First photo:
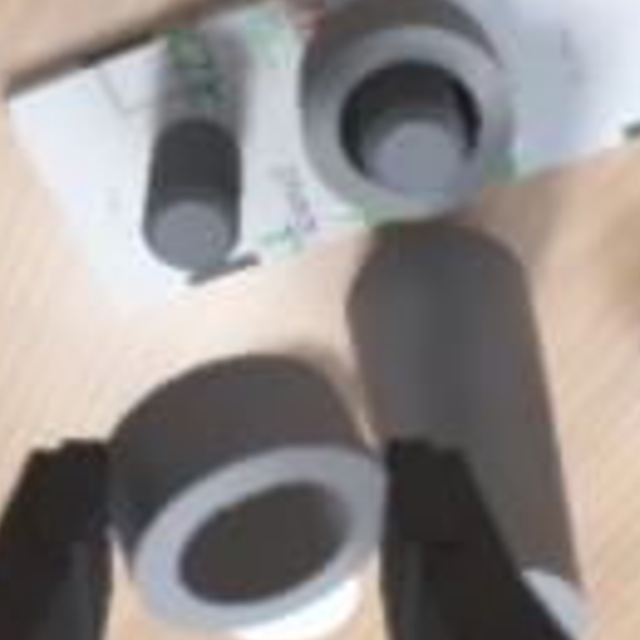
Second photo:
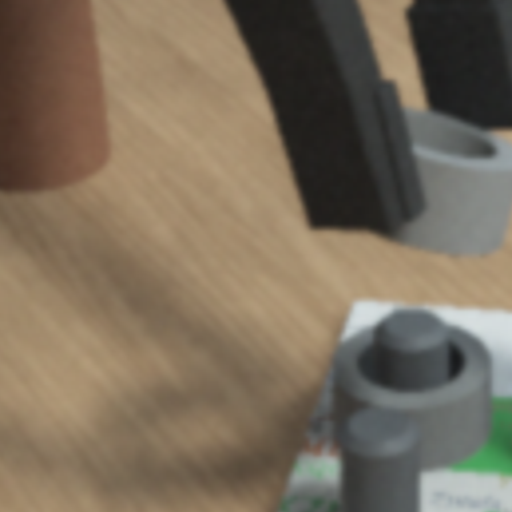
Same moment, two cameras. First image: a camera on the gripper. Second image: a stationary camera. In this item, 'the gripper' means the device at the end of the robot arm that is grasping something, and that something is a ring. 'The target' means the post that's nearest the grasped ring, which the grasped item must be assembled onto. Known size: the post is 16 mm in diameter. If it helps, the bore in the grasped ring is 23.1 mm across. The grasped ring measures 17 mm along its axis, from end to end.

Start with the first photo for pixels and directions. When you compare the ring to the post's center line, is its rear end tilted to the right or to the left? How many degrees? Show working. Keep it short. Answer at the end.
Leading end at (222, 450)
10 mm back along its center line: (247, 505)
If it were straight, that would be at (221, 502)
The difference has a component of 26.6 px to the right
At about 7.98 px/mm, that's 26.6 / 7.98 = 3.3 mm
Its rear end leans asin(3.3 / 10) = 19° that way, so its leading end points to the left
Answer: Right, 19 deg
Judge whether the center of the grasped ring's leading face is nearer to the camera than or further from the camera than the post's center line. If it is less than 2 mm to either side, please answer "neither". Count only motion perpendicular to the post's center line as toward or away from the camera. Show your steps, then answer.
The first photo: leading end at (222, 450), post at (191, 235)
The second photo: leading end at (414, 221), post at (379, 424)
Let g be the gap along the axis, d the offset away from the first photo's camera, and s the offset to the right in the first photo
s ≈ 5.8 mm
In the first photo it looks 27.6 mm out along the axis: 0.53 g + 0.85 d - 0.02 s = 27.6
In the second photo it looks 37.5 mm out along the axis: 0.81 g - 0.35 d + 0.47 s = 37.5
Solving: g = 44.9 mm, d = 4.6 mm
Answer: Further
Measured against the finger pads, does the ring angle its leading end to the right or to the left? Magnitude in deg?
Left, 19 deg
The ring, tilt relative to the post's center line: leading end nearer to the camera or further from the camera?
Nearer
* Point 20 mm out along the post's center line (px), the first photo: (186, 308)
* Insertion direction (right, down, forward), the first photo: [0.00, -0.59, 0.80]
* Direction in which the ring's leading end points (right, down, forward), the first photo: [-0.33, -0.65, 0.69]
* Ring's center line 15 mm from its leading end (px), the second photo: (435, 146)
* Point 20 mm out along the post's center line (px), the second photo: (377, 338)
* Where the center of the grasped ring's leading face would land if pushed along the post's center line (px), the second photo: (416, 417)
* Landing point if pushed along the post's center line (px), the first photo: (226, 263)
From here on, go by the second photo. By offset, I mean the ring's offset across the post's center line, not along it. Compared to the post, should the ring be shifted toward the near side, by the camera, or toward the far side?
Toward the near side, 1.8 mm.
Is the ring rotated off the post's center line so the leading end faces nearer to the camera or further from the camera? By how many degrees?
Nearer, 13 deg
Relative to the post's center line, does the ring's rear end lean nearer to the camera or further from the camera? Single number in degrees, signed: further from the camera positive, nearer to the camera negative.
13
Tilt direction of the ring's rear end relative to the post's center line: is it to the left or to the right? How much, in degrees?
Right, 16 deg
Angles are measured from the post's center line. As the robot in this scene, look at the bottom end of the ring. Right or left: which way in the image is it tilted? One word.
left
